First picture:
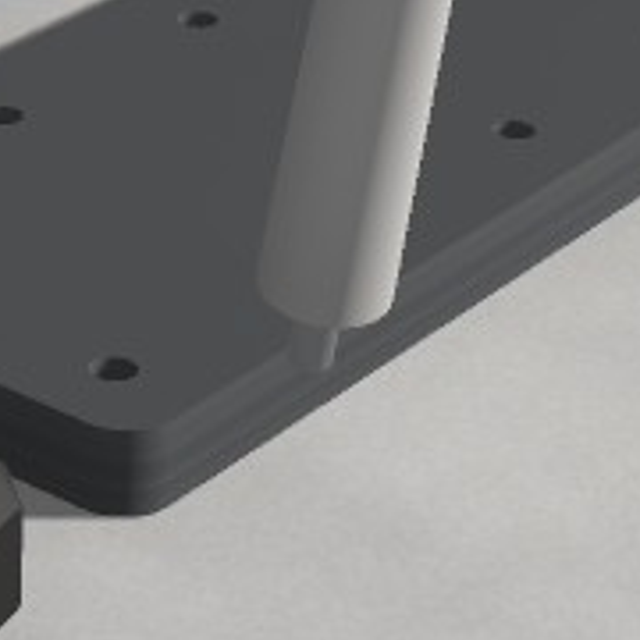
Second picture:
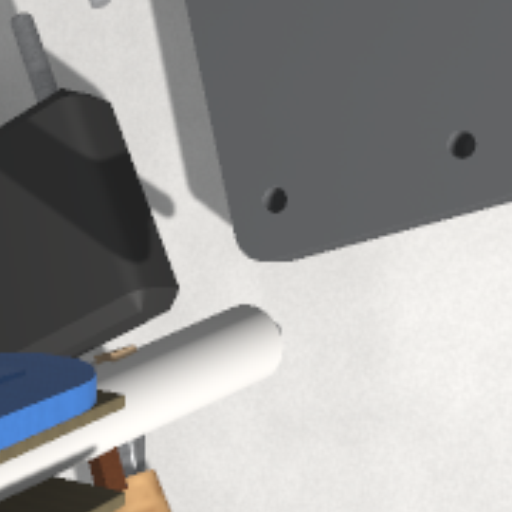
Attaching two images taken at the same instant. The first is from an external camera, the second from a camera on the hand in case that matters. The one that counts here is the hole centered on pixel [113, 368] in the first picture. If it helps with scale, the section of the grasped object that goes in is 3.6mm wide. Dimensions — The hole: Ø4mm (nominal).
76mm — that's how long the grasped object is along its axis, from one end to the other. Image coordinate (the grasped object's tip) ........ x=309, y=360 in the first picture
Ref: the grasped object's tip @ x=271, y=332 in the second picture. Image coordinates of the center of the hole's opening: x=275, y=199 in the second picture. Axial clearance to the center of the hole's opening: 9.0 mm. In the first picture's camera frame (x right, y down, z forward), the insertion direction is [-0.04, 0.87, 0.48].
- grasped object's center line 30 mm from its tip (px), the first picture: x=374, y=40
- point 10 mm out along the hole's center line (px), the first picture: x=117, y=263
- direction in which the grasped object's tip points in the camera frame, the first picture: [-0.14, 0.80, 0.59]
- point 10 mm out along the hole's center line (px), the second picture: x=245, y=196
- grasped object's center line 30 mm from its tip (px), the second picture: x=164, y=379
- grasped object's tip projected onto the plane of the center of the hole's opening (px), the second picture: x=298, y=330
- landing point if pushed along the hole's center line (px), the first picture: x=302, y=456

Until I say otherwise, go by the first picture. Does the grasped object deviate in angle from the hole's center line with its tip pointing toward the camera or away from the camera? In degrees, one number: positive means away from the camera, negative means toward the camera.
7

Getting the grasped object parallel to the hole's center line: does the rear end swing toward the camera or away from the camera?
away

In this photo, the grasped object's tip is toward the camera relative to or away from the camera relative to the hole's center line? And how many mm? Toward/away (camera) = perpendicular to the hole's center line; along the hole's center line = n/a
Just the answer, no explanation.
toward, 12.7 mm

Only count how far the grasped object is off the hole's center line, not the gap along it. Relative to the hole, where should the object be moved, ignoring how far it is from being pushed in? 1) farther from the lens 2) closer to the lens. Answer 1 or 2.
1
